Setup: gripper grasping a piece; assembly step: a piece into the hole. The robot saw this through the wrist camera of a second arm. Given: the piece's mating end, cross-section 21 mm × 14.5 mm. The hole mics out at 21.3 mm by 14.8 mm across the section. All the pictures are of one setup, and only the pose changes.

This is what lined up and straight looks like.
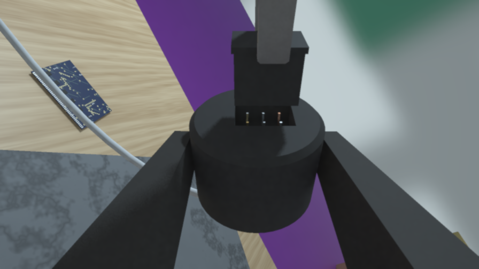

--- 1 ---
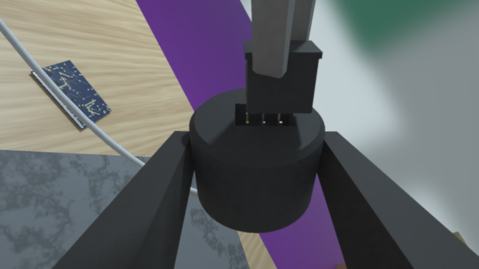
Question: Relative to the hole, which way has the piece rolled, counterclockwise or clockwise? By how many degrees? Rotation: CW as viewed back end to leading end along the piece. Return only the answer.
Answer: Counterclockwise, 1°
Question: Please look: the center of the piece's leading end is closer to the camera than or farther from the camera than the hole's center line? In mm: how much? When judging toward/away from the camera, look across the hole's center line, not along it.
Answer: Closer, 2.2 mm
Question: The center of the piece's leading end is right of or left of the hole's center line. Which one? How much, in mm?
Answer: Right, 4.2 mm
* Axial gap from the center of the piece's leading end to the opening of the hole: 5.6 mm

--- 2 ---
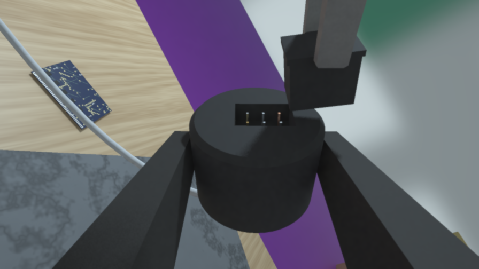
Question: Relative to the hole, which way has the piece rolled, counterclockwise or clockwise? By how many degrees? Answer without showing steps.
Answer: Counterclockwise, 1°
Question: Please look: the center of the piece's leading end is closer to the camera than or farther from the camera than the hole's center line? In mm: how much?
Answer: Farther, 4.3 mm
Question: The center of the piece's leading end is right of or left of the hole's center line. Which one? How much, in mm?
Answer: Right, 17.9 mm
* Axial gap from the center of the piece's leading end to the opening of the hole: 7.3 mm

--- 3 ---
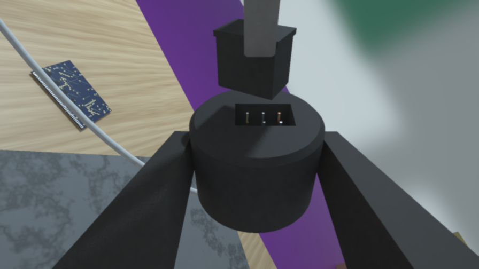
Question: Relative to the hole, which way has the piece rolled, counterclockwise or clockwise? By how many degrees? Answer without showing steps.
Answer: Clockwise, 29°
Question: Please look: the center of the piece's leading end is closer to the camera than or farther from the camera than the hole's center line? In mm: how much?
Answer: Farther, 5.5 mm
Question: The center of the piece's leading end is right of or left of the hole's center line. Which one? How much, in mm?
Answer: Left, 4.2 mm
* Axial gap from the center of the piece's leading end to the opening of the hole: 8.9 mm

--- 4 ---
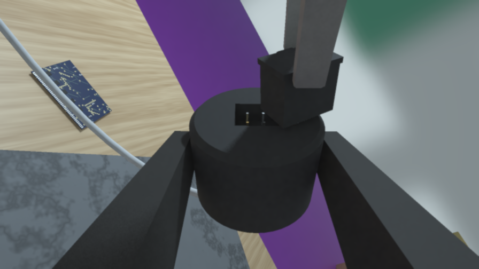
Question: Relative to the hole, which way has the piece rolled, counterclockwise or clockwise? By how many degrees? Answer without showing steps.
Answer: Counterclockwise, 28°
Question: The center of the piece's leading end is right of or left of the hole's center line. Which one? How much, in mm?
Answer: Right, 11.4 mm
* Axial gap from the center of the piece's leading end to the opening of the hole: 1.8 mm

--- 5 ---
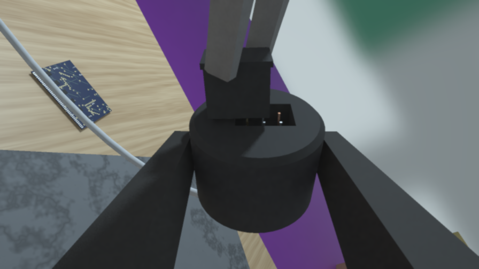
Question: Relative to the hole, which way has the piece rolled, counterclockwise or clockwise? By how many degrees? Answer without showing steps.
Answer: Counterclockwise, 1°
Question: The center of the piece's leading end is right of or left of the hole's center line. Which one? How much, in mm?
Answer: Left, 9.2 mm
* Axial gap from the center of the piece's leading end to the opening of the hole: 1.9 mm

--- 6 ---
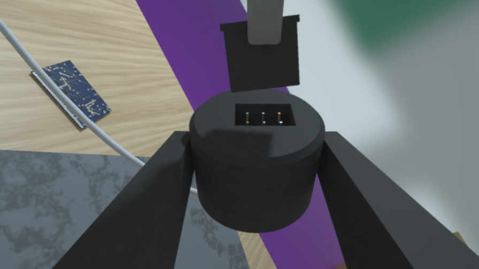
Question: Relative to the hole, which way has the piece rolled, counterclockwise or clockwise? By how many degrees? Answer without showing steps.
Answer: 0°
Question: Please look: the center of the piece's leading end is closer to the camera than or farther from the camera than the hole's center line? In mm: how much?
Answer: Closer, 3.3 mm
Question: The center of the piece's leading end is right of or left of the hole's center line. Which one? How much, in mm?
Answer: Left, 0.5 mm
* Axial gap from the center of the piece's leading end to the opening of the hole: 13.6 mm

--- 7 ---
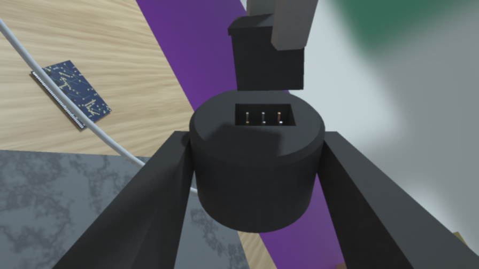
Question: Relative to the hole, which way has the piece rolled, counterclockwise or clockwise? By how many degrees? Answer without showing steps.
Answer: Clockwise, 9°
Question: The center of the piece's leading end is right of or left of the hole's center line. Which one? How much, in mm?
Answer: Right, 2.0 mm
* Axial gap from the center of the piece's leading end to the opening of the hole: 13.1 mm
